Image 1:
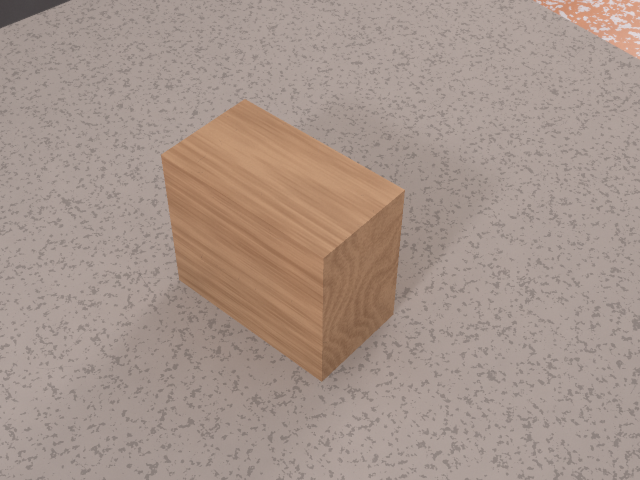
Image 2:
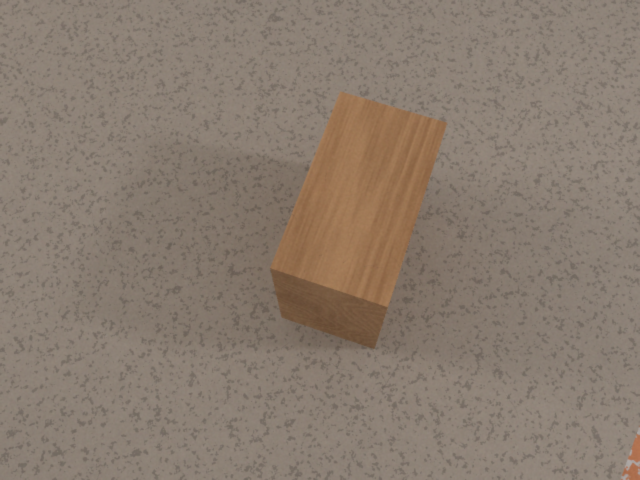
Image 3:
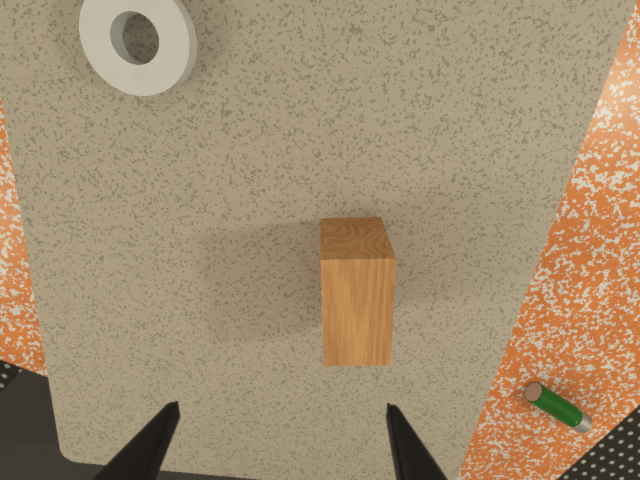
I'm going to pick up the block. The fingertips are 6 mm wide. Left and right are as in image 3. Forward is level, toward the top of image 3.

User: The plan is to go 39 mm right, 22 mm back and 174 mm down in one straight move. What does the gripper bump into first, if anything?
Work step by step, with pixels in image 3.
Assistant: Path of the gripper's tip: (282, 409) to (365, 234)
Height above the table: 240 mm to 66 mm
Nothing is in the way.
Answer: Nothing
